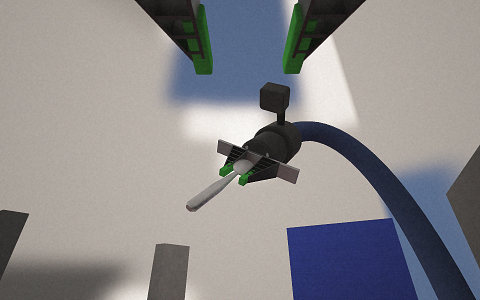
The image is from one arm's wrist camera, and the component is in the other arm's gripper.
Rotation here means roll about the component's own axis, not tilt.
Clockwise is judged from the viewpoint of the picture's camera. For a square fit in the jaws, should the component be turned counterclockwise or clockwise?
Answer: counterclockwise
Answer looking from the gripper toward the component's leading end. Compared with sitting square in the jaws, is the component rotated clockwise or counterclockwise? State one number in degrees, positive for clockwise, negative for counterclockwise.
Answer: -19
